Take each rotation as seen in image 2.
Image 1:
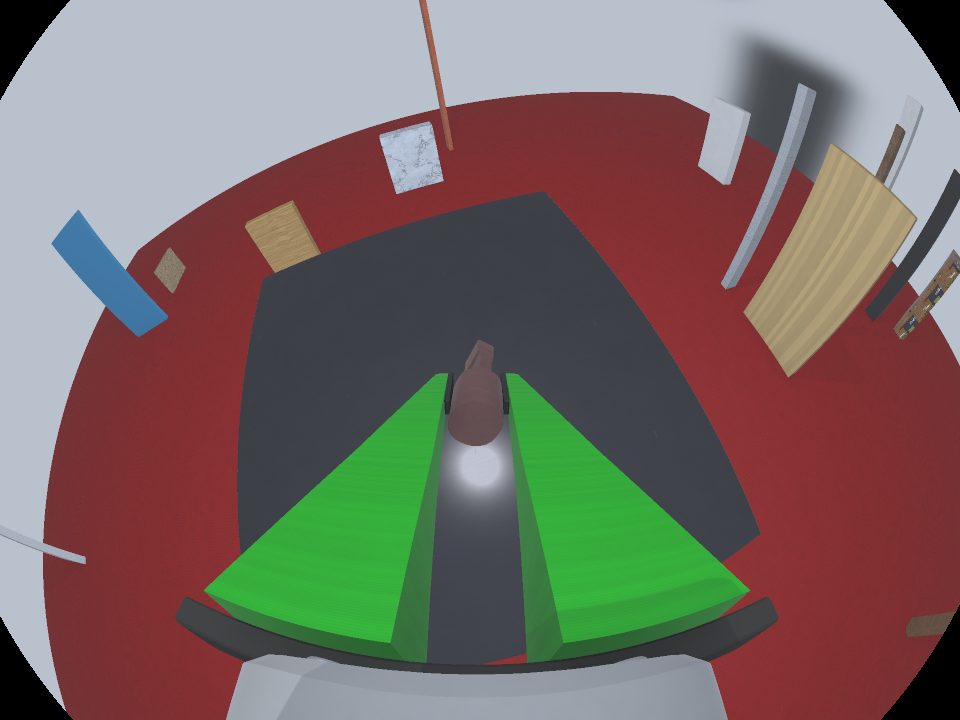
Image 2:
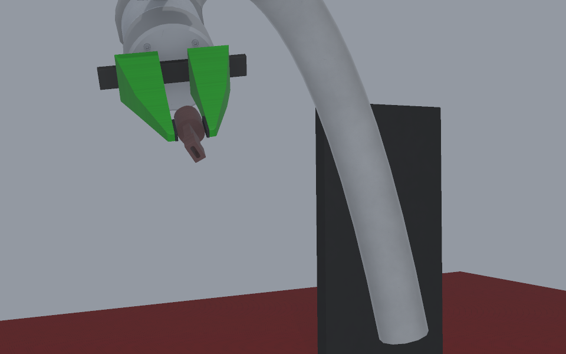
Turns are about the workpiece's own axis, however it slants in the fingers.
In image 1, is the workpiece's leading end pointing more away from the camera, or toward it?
Away
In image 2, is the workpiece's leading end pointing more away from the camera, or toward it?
Toward
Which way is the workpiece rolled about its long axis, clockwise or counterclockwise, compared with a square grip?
Counterclockwise
